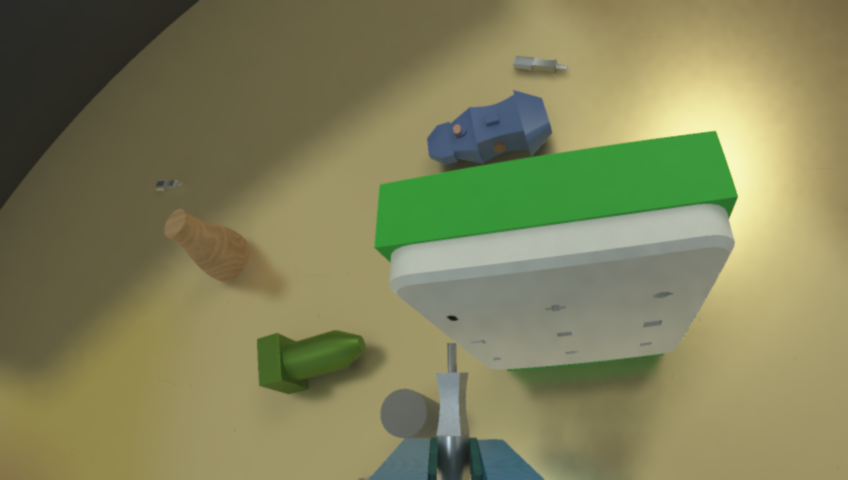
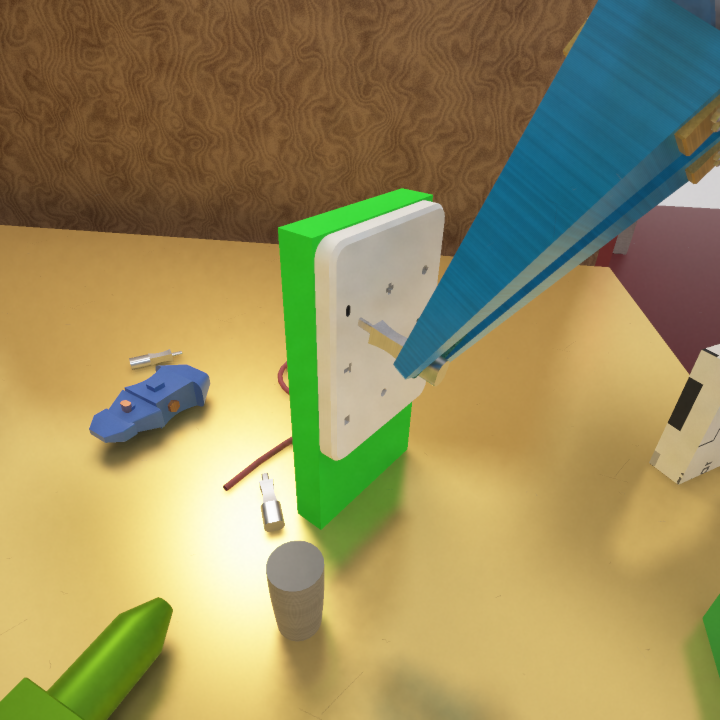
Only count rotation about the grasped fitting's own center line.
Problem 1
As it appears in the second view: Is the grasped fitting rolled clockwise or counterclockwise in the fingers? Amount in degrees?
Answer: 20° counterclockwise
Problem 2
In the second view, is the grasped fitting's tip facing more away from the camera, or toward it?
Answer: away
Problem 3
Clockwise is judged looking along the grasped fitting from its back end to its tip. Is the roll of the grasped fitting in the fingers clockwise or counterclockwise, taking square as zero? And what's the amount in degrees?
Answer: 20° counterclockwise
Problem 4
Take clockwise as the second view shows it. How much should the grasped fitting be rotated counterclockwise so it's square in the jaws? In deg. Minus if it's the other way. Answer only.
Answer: -20
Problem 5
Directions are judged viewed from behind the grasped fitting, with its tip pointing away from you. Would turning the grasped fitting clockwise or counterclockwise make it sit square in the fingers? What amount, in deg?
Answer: 20° clockwise
